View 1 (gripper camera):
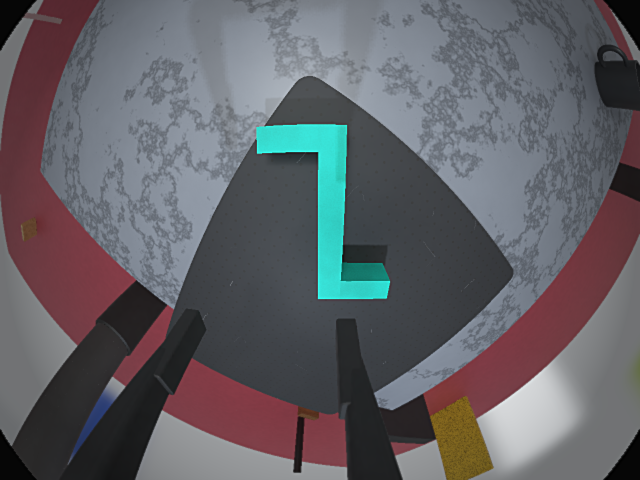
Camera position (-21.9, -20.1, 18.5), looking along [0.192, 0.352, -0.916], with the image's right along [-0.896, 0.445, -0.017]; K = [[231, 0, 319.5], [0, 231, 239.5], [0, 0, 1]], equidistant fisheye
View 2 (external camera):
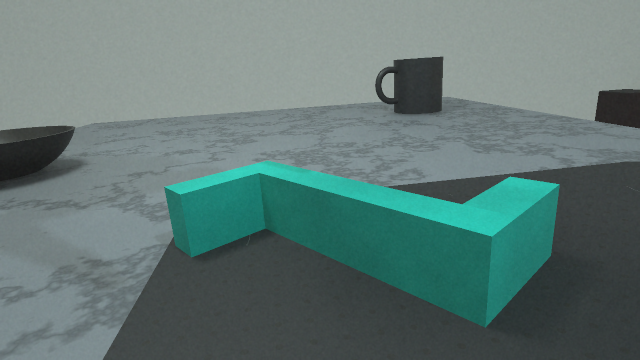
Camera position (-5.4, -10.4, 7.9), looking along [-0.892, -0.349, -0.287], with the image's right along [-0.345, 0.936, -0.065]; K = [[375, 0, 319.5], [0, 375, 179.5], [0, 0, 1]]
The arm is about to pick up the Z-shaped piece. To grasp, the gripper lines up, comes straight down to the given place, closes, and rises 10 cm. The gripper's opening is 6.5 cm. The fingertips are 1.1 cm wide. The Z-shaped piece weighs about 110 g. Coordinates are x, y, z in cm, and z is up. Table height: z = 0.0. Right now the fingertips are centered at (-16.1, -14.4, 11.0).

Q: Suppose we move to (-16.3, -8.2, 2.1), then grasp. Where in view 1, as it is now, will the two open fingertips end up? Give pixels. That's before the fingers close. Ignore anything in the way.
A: (290, 301) and (361, 301)

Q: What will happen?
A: The fingers miss it, and close on air.
